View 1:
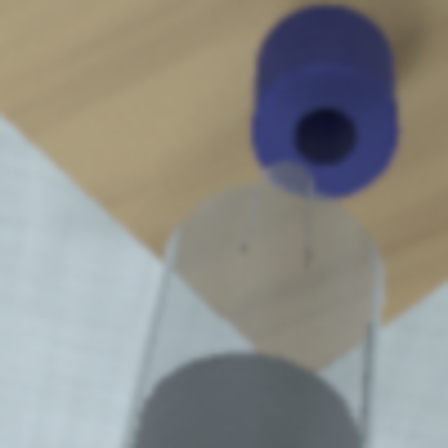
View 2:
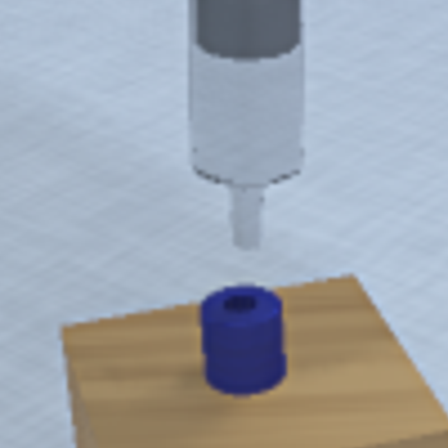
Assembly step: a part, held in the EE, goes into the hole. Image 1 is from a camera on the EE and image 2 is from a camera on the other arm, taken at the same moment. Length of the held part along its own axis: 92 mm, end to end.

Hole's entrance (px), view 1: (325, 137)
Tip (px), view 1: (286, 185)
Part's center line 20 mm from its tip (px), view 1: (263, 339)
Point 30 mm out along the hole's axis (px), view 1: (328, 348)
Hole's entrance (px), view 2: (240, 303)
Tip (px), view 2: (246, 243)
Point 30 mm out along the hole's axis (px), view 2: (225, 115)
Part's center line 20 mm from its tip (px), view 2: (247, 114)
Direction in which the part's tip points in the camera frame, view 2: [0.00, 0.89, 0.46]
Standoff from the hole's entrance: 11.5 mm
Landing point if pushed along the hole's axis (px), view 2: (252, 313)
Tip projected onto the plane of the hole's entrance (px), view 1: (288, 114)

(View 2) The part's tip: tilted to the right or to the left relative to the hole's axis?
Left

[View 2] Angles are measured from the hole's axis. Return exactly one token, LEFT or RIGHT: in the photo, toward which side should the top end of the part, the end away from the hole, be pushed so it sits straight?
LEFT

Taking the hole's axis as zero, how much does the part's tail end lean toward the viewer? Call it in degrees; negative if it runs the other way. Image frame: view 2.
1.0

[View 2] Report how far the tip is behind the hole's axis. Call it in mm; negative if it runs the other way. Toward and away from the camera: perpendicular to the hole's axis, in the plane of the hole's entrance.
-3.3

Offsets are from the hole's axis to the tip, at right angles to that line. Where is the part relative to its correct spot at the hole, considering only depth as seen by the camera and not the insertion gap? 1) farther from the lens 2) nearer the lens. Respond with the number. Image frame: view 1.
2

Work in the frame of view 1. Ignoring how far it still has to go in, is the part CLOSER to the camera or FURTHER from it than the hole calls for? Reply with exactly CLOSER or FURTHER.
CLOSER
